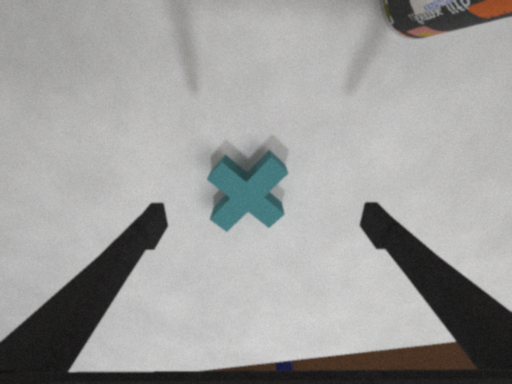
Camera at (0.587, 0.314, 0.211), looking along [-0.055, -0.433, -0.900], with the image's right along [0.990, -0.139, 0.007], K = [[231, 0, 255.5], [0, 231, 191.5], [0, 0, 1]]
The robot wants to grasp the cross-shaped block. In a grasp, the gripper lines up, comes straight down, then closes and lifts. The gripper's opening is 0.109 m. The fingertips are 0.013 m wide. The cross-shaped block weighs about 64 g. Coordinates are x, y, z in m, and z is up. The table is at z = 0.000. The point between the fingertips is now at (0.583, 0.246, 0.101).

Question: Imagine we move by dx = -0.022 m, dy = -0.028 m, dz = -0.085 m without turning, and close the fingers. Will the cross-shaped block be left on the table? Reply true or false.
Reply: false

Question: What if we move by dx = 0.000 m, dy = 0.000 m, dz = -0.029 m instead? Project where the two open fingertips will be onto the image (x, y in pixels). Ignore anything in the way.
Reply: (181, 192) and (343, 192)

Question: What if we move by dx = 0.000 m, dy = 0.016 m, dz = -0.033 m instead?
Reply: (176, 167) and (342, 167)
